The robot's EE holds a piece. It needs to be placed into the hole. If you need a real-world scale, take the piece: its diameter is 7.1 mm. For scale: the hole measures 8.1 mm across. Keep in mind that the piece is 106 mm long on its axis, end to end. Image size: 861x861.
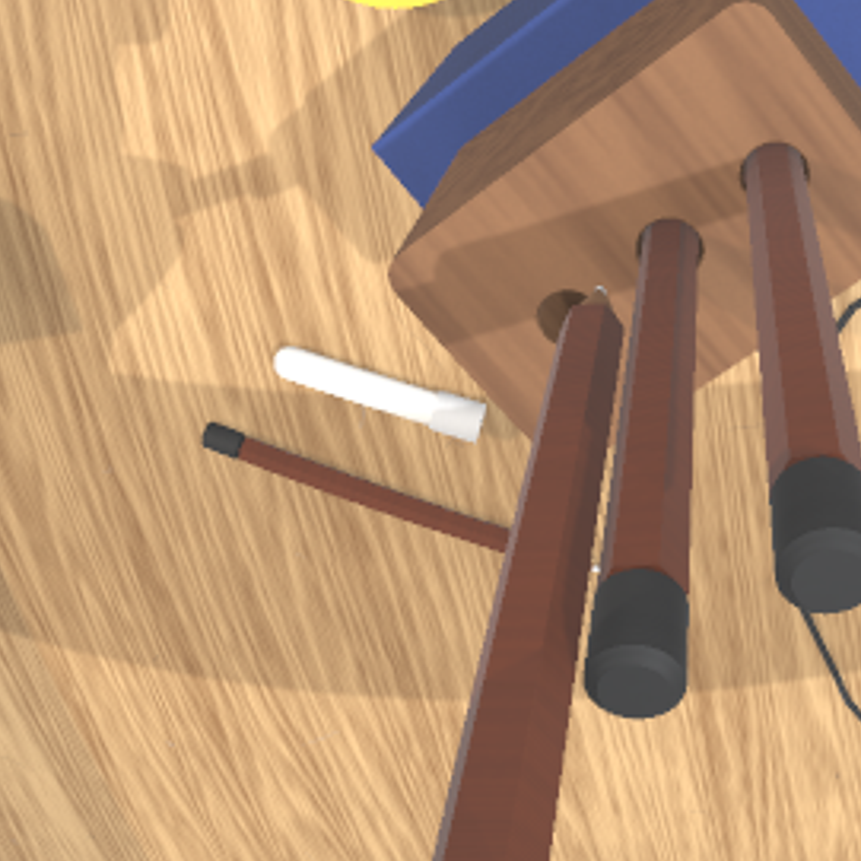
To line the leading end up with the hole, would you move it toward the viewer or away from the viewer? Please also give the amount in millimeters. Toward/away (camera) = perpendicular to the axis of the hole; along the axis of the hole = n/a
away, 10.1 mm
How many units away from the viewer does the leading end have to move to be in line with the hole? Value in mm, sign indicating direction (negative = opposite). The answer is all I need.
10.1
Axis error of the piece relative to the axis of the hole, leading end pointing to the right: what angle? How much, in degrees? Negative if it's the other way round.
0
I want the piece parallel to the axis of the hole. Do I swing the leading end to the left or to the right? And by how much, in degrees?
0°
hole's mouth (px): (569, 320)
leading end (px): (600, 288)
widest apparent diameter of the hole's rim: 64 px
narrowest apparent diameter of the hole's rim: 57 px
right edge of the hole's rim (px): (601, 327)
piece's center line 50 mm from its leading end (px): (550, 543)
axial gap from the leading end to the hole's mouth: 10.4 mm
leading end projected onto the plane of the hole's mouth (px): (607, 253)
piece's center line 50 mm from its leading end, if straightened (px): (550, 543)
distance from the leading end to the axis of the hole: 10.5 mm
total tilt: 0°
